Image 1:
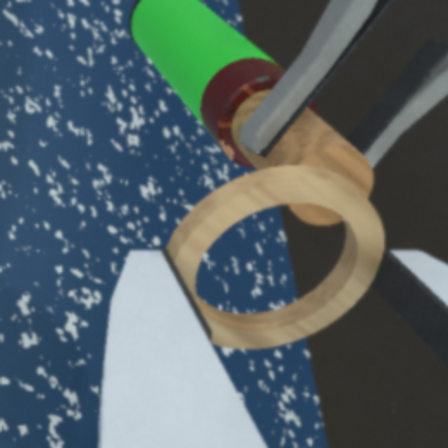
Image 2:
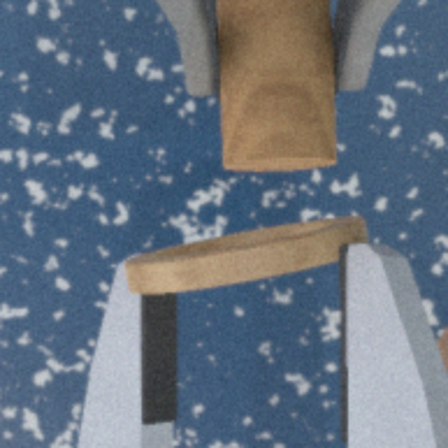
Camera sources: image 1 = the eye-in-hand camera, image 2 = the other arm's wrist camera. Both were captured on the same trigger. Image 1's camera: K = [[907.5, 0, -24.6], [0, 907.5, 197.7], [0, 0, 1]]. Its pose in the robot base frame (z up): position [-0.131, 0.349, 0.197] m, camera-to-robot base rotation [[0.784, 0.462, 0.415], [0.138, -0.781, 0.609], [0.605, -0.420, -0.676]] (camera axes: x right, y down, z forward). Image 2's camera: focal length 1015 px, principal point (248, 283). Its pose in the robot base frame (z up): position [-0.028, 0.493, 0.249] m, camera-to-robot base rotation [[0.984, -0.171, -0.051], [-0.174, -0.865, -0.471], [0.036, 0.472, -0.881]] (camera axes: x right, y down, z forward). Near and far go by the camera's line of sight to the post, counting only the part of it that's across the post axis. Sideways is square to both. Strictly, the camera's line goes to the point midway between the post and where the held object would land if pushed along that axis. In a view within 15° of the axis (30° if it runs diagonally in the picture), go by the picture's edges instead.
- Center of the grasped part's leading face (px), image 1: (266, 253)
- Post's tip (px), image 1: (330, 186)
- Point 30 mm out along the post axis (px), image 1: (425, 282)
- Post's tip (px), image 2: (280, 164)
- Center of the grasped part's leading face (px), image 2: (243, 238)
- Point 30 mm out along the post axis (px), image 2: (289, 410)
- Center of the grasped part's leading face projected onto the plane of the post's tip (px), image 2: (241, 177)
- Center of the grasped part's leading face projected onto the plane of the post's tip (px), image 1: (248, 229)
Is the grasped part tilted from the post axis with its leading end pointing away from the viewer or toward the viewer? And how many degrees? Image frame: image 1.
Toward, 9°
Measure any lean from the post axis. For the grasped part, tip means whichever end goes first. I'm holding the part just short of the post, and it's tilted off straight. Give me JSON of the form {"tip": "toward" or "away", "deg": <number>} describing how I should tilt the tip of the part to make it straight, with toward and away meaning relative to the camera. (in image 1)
{"tip": "away", "deg": 9}
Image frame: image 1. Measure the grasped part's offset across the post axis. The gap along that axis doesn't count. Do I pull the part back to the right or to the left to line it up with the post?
right
